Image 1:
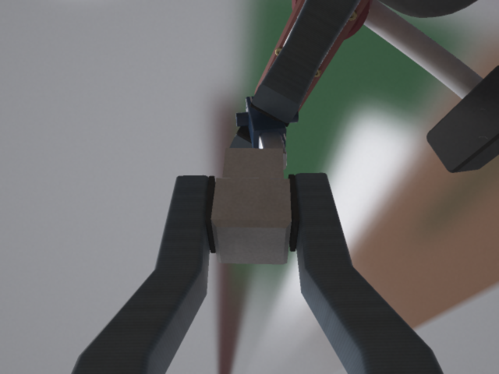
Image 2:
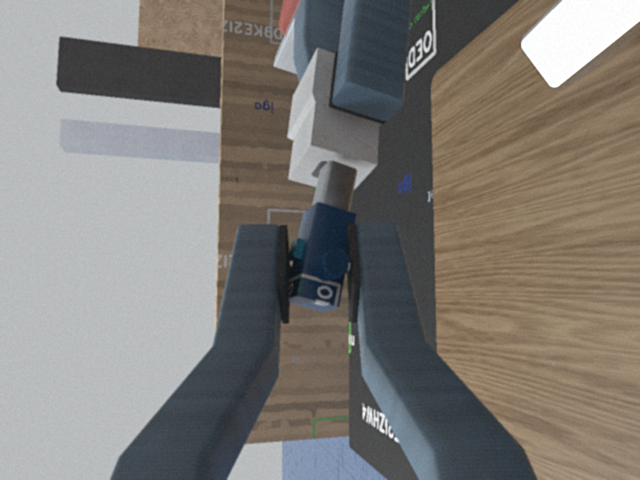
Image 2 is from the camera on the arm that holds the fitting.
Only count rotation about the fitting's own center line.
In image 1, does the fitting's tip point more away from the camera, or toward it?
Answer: toward

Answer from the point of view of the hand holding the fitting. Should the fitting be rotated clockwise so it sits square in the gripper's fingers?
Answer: no
